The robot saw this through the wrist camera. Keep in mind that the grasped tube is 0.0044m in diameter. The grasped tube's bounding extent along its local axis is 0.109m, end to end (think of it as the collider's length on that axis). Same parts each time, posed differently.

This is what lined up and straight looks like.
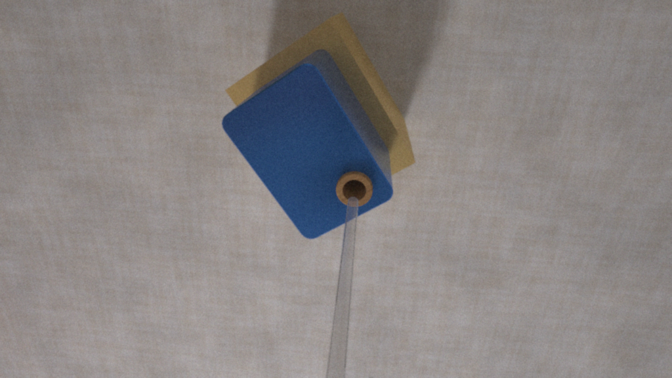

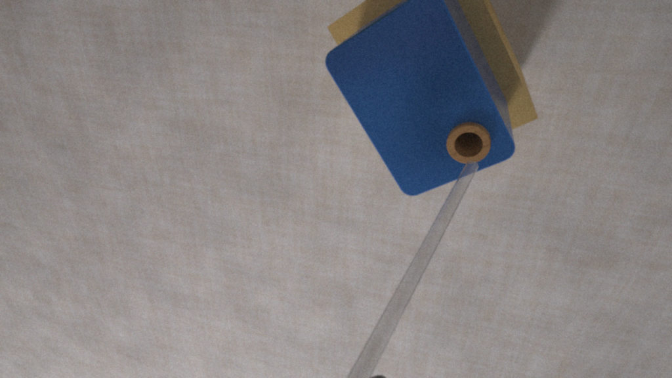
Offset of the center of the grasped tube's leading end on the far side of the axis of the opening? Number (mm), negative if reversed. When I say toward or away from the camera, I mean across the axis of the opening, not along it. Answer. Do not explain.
3.3
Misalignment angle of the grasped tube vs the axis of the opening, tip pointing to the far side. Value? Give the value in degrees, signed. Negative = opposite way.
-5.5

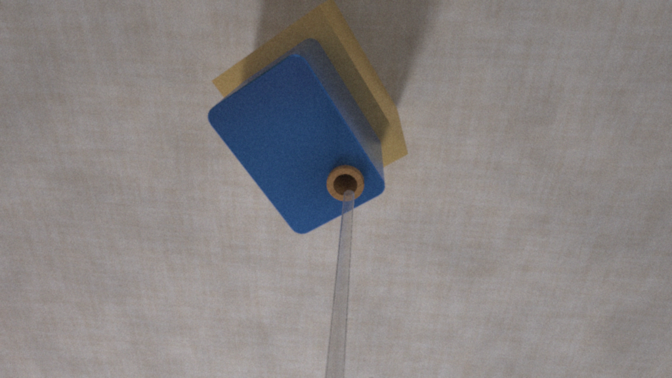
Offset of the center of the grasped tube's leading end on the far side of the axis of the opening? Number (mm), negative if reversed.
0.5
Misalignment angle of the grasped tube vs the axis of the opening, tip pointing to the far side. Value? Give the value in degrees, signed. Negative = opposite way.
0.0

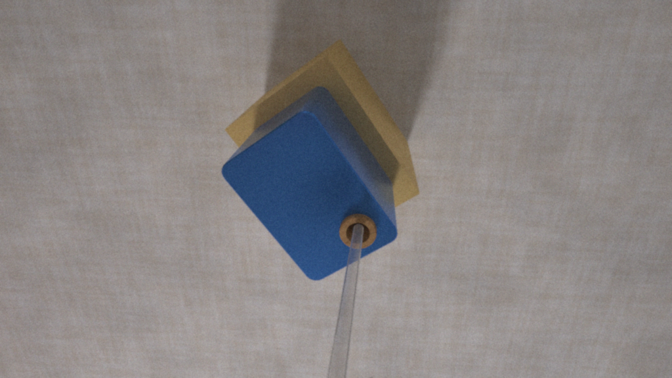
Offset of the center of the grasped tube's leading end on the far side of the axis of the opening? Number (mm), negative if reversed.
-3.1
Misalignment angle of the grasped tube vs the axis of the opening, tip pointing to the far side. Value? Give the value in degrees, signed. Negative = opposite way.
7.2

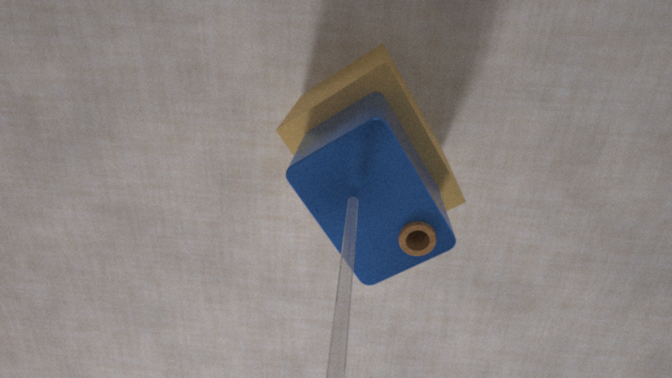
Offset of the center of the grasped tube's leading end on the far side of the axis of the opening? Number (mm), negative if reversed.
-21.9
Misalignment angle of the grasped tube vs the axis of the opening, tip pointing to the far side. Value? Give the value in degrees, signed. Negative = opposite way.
0.0

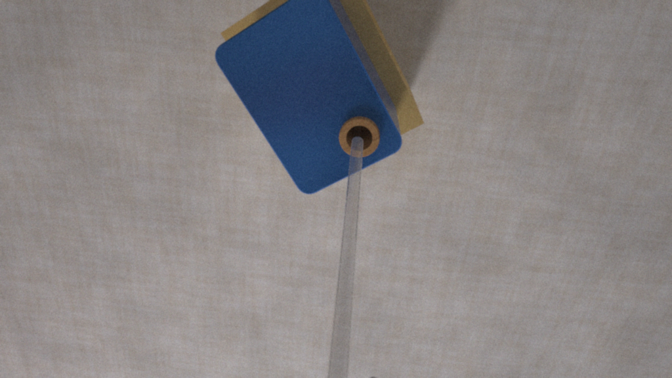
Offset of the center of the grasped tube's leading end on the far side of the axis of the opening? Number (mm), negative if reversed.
-0.9
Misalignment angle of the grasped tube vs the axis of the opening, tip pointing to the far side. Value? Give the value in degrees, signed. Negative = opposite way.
-16.4

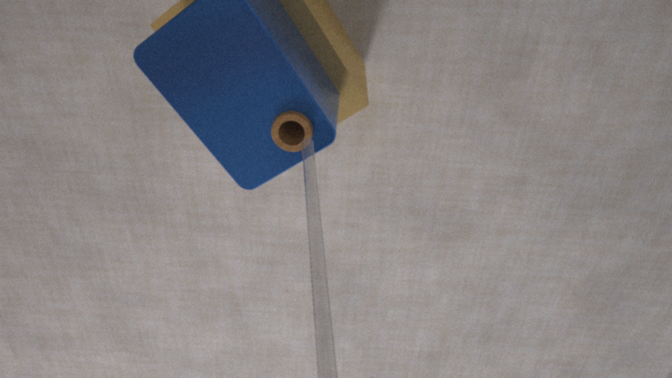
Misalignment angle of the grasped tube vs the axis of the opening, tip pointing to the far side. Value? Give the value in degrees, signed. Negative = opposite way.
-8.4

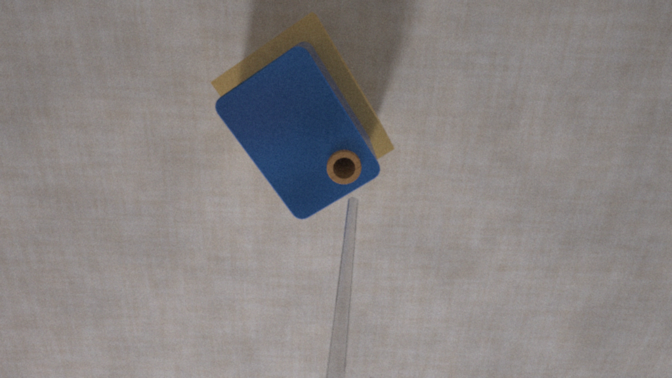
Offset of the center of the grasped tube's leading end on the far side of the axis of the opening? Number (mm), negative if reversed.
6.8
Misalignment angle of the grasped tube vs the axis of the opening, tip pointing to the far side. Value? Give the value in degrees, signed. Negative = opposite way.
-2.2
